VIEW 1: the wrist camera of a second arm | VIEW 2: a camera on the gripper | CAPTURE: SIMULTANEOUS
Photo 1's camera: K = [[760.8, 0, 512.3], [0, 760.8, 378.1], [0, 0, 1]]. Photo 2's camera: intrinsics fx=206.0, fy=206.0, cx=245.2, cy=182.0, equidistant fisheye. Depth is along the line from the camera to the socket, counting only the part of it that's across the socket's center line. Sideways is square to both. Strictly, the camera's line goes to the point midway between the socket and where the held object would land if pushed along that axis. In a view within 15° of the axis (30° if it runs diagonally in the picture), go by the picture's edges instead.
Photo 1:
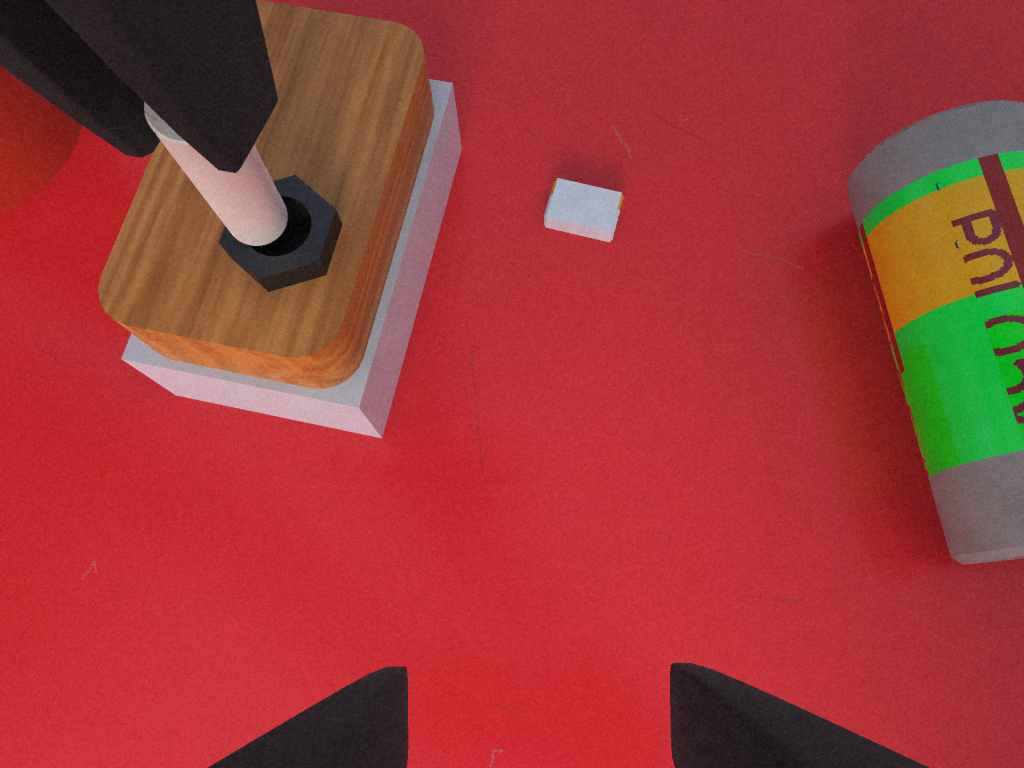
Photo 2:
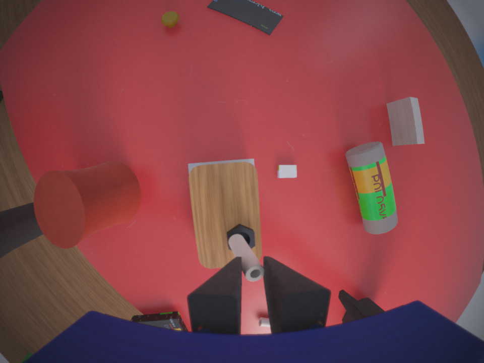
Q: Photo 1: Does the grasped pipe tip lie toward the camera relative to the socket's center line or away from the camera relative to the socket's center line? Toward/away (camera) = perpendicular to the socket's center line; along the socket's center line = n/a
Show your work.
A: Photo 1: tip at (257, 217), socket at (277, 225)
Photo 2: tip at (236, 241), socket at (241, 240)
Let g be the gap along the axis, d the offset away from photo 1's camera, and s the offset to the right in photo 1
s ≈ -2.8 mm
In photo 1 it looks 3.7 mm out along the axis: 0.56 g + 0.83 d + 0.01 s = 3.7
In photo 2 it looks -0.9 mm out along the axis: 0.38 g - 0.79 d - 0.49 s = -0.9
Solving: g = 1.4 mm, d = 3.5 mm
Answer: Away
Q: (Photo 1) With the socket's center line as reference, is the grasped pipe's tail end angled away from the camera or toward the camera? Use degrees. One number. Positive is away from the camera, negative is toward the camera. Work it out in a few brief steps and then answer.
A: If it were straight, the grasped pipe would be seen about 35° from end-on
It's seen about 25° from end-on
Its tail end leans 35 - 25 = 10° toward the camera, so its tip points away from the camera
Answer: -10
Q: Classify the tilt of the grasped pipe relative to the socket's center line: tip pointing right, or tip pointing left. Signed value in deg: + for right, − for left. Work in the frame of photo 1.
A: -1
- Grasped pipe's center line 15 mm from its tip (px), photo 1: (239, 189)
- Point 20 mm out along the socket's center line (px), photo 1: (246, 175)
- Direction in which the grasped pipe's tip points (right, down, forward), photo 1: [-0.09, 0.17, 0.98]
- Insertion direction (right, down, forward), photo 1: [0.02, 0.31, 0.95]
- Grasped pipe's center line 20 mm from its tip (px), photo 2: (243, 252)
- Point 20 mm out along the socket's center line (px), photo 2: (244, 249)
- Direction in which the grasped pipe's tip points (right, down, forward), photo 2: [-0.29, -0.19, 0.94]
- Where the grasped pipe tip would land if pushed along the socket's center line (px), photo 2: (236, 240)
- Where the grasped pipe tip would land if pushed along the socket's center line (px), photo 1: (259, 220)
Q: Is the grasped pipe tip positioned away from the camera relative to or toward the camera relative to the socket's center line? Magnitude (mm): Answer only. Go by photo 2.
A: Toward, 1.4 mm
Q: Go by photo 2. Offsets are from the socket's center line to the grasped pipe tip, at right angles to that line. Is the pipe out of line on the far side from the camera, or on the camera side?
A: On the camera side, 1.4 mm.
